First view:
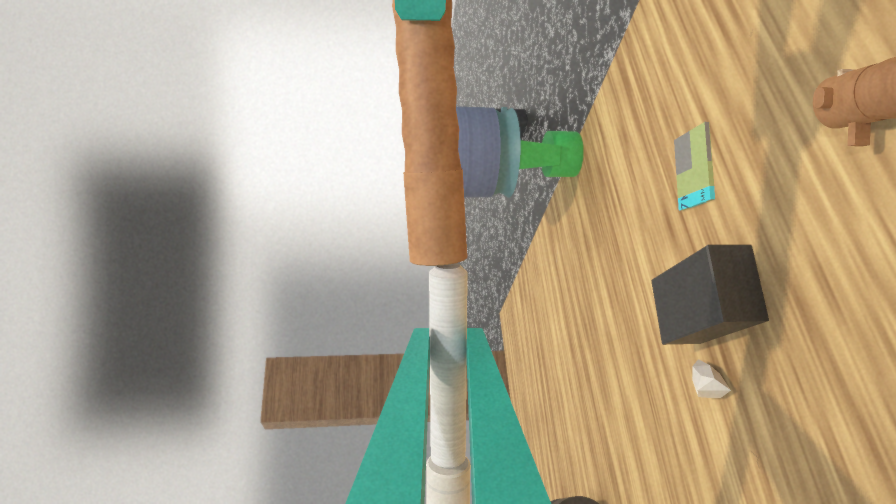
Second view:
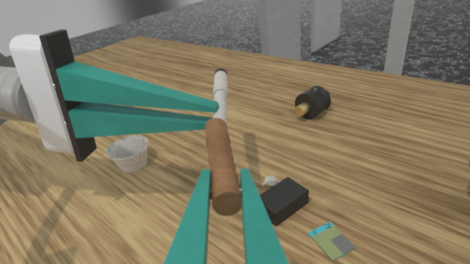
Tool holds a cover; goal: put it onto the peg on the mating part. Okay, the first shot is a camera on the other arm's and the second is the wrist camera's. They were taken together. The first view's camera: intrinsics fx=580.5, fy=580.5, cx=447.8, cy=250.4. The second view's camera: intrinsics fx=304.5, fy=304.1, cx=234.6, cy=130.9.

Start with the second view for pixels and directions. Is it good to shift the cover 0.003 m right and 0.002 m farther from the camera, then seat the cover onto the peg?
Not yet. Swing the cover's tail end 5.0 deg left and 3.7 deg farther from the camera, pivoting on its leading end. Then make that move, and push it straight on.

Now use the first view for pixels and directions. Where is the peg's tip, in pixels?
(448, 265)

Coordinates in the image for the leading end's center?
(438, 259)

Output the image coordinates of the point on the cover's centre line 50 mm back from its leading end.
(426, 64)

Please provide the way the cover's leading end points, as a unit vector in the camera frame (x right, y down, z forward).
[0.06, 0.98, 0.19]

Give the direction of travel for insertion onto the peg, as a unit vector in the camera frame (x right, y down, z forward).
[0.00, 0.96, 0.28]

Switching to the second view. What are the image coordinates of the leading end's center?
(215, 127)

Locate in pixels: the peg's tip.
(219, 129)

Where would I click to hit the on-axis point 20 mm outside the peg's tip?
(219, 143)

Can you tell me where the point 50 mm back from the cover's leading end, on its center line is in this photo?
(221, 166)

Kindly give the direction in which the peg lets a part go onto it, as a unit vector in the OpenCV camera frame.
[-0.03, -0.50, 0.87]

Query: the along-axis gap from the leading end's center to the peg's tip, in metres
0.002 m

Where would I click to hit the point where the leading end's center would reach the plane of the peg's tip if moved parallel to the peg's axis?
(216, 125)

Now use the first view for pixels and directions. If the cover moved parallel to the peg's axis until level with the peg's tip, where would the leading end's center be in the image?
(438, 268)

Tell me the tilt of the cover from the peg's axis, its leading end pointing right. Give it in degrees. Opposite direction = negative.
3.3

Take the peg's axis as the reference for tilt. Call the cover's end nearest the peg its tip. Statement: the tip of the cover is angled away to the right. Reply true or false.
true

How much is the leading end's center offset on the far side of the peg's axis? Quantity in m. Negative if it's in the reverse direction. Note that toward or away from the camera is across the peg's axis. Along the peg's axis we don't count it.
-0.002

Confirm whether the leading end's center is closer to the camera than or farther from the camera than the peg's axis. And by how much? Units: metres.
closer, 0.002 m

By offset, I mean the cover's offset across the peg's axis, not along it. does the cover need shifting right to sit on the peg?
yes

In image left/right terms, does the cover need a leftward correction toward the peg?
No
